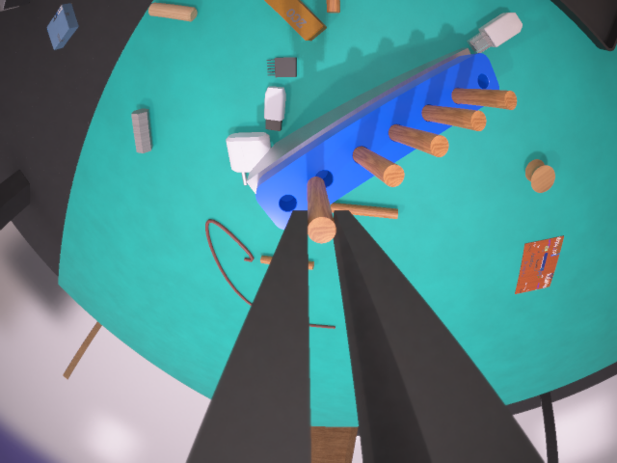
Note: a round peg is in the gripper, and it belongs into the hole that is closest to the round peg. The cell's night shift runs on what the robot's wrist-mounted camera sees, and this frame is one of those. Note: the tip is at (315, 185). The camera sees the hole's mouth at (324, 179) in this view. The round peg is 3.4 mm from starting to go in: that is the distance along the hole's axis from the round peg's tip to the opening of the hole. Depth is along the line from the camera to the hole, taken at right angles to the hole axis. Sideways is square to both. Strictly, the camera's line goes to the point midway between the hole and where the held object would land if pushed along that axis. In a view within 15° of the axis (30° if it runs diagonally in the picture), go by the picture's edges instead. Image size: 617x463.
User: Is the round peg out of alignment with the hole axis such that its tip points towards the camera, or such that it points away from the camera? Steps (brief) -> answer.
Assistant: Tip at (315, 185)
50 mm back along its center line: (320, 217)
If it were straight, that would be at (335, 222)
The difference has a component of 11.4 px towards the camera
At about 2.39 px/mm, that's 11.4 / 2.39 = 4.8 mm
Its rear end leans asin(4.8 / 50) = 6° that way, so its tip points away from the camera
Answer: Away
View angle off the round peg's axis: 14°
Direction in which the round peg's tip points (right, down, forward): [-0.01, -0.40, 0.92]
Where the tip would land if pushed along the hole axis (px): (315, 183)
